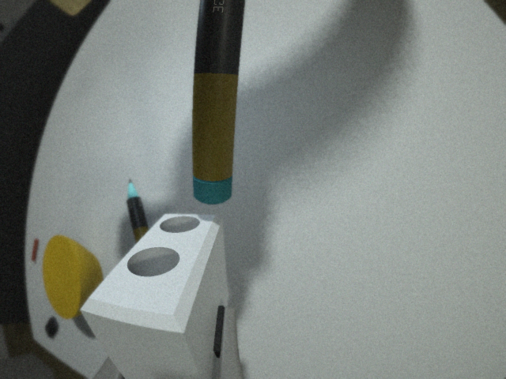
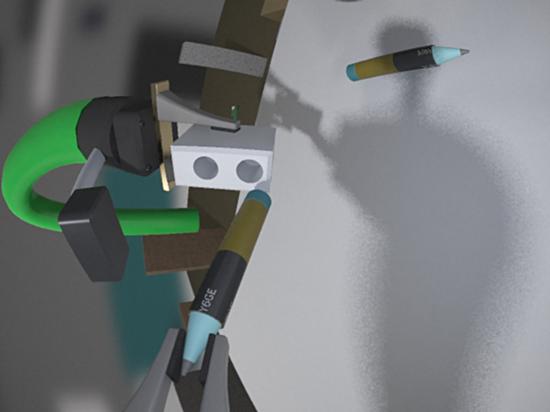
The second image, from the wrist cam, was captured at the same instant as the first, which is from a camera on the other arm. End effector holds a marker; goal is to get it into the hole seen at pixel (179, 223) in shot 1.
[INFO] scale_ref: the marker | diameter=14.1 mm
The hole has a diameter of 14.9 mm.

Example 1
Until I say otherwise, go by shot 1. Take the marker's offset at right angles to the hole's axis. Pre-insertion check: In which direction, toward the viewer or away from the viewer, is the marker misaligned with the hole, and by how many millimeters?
Away from the viewer, 3.2 mm
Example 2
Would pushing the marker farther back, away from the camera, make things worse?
Yes
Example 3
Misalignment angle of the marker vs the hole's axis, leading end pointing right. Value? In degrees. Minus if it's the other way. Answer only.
-2
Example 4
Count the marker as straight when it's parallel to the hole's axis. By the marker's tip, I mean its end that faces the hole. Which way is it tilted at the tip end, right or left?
left
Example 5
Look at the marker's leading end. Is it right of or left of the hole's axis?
right
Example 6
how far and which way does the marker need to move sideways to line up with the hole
12.9 mm left
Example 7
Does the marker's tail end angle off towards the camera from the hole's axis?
yes
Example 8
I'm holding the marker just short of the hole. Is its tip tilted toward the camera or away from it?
Away from the camera.
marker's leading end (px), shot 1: x=212, y=196
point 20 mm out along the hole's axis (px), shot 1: x=174, y=168
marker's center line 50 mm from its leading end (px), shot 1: x=217, y=52
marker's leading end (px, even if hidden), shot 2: x=259, y=198
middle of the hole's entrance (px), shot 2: x=249, y=171
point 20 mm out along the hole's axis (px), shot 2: x=243, y=191
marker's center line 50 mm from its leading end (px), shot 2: x=225, y=274
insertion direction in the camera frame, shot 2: [0.03, -0.59, 0.81]
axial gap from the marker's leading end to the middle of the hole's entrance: 8.3 mm
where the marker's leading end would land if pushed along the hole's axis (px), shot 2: x=260, y=190
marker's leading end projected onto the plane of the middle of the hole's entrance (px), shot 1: x=213, y=217
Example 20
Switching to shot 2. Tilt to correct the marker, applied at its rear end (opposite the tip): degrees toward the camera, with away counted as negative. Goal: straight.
6°
